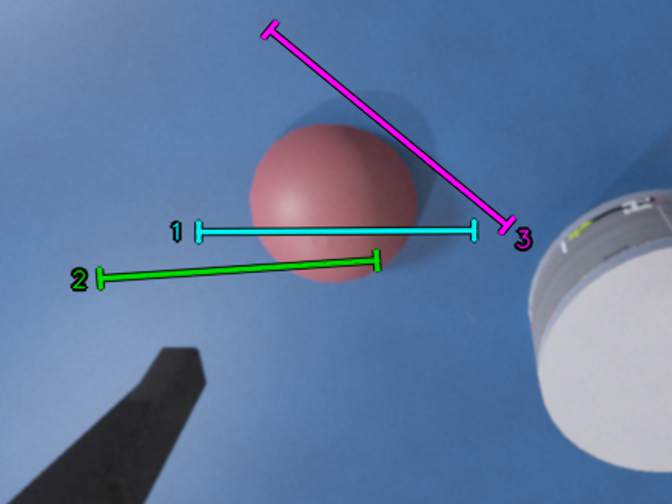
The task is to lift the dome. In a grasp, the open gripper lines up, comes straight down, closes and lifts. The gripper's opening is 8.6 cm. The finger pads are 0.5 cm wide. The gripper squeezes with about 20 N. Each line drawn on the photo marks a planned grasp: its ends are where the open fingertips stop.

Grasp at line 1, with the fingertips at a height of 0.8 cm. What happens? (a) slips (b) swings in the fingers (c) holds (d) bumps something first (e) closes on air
c
